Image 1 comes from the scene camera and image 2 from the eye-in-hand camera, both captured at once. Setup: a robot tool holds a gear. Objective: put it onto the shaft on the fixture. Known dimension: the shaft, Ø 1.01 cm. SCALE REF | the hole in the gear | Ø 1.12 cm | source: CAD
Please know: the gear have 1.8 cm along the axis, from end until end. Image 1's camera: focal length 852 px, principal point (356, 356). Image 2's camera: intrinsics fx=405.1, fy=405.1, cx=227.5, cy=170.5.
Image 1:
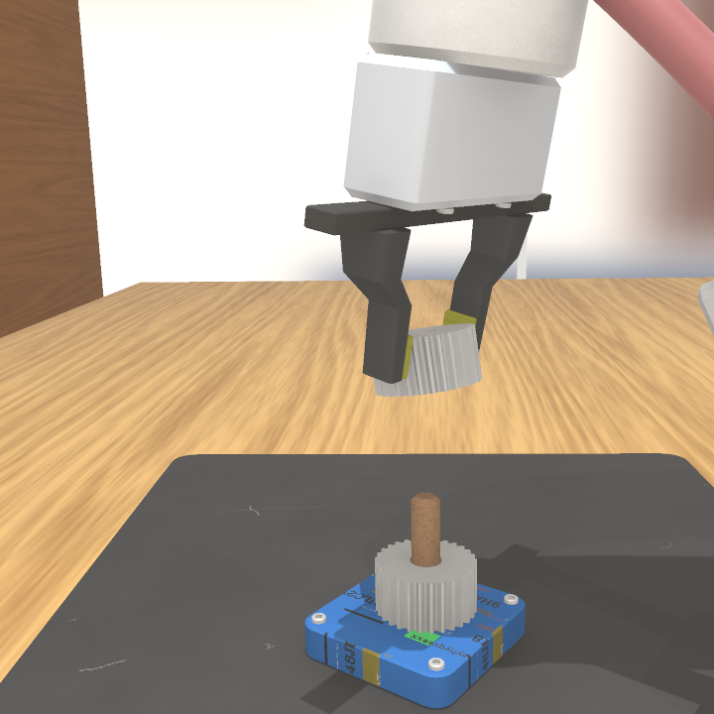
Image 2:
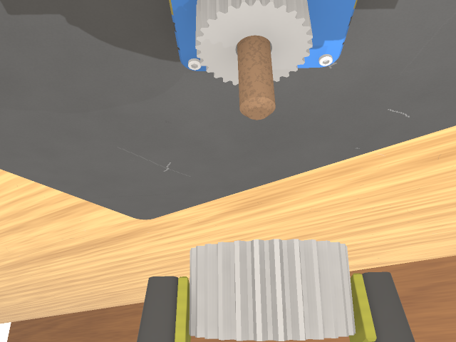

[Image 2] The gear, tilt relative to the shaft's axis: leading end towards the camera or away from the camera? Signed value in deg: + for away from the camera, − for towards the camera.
-9.9
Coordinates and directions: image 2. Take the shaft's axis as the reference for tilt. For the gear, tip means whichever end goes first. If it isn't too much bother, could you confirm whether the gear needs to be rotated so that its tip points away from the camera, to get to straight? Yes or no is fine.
Yes
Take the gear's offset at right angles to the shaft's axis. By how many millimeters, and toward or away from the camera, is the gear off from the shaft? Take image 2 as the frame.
1 mm toward the camera.
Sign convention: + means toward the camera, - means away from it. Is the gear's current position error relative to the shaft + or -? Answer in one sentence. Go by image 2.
The error is +.
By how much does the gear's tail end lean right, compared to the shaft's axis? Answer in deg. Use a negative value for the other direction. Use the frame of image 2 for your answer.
-1.3
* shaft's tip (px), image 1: (425, 495)
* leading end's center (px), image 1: (428, 385)
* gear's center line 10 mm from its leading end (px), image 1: (424, 356)
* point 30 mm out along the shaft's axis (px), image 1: (425, 411)
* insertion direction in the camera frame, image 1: [0.02, 0.98, 0.22]
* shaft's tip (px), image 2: (257, 113)
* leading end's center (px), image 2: (267, 249)
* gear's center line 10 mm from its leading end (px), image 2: (269, 294)
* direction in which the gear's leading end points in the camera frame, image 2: [-0.01, -0.96, 0.30]
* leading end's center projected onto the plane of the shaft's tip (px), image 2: (258, 110)
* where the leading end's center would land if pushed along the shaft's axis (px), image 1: (428, 496)
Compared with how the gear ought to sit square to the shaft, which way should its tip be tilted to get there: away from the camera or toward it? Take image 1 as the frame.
Away from the camera
